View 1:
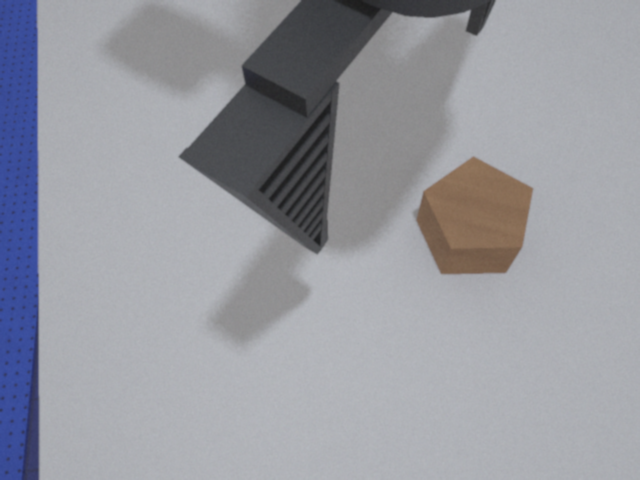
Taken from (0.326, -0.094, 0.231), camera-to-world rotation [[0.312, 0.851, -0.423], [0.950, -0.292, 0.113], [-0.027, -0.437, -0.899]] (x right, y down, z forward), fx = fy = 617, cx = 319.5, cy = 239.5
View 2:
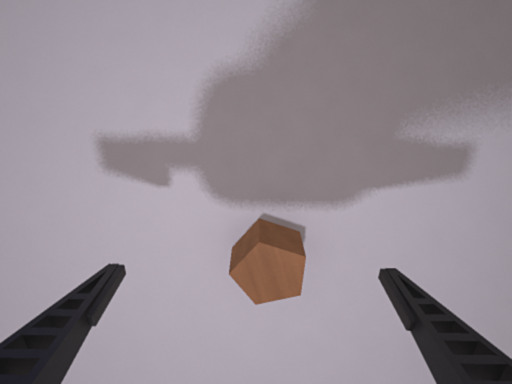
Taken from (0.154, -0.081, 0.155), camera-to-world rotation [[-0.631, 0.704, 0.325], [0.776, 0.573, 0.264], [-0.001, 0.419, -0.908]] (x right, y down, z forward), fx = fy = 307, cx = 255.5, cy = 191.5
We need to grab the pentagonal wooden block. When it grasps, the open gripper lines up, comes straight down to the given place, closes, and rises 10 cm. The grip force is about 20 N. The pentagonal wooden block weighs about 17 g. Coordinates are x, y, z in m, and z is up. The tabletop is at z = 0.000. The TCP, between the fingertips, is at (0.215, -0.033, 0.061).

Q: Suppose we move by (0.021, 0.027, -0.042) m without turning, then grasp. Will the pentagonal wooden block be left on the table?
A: No

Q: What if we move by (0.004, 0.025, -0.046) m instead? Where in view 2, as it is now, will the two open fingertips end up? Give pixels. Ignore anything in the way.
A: (195, 243) and (372, 245)

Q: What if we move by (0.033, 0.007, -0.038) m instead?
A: (134, 268) and (315, 270)

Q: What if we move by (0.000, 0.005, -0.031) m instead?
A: (159, 232) and (362, 235)

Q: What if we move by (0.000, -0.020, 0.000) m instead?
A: (78, 241) and (342, 245)
